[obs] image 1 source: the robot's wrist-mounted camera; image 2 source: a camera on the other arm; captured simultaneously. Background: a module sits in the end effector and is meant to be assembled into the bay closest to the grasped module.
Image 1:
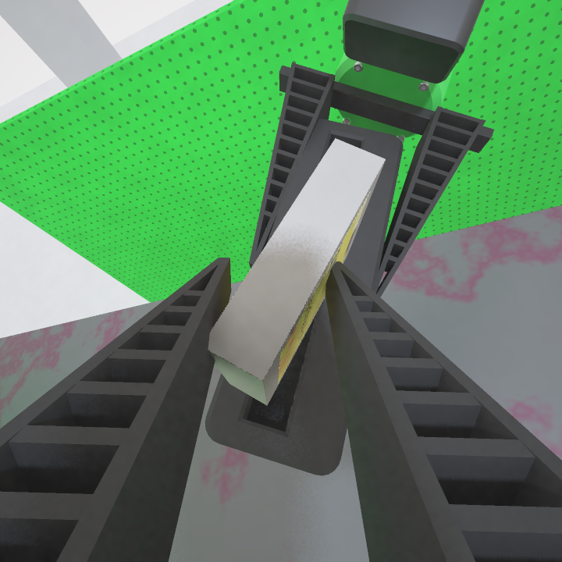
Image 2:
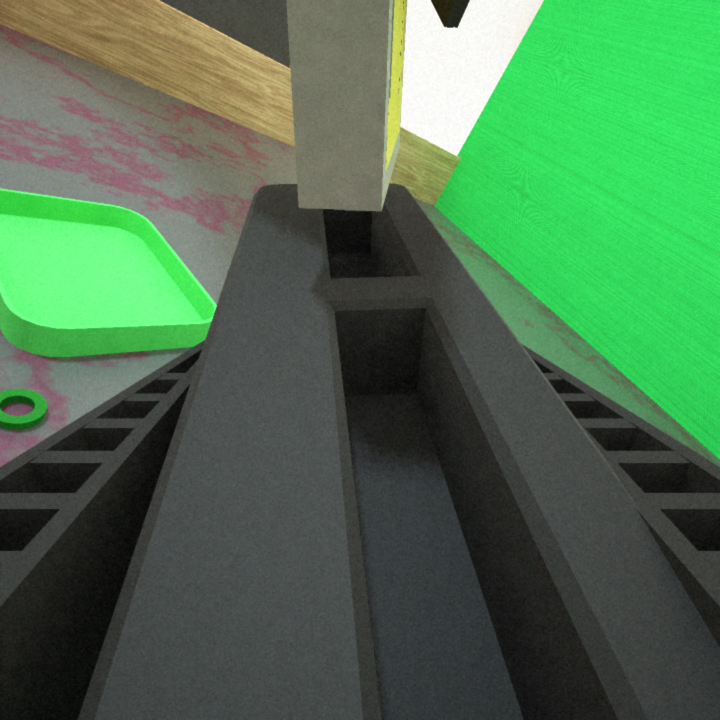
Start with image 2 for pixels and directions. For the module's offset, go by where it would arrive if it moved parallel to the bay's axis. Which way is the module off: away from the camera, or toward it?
toward
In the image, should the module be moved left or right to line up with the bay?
Left
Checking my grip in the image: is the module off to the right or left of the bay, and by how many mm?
Right, 0.9 mm
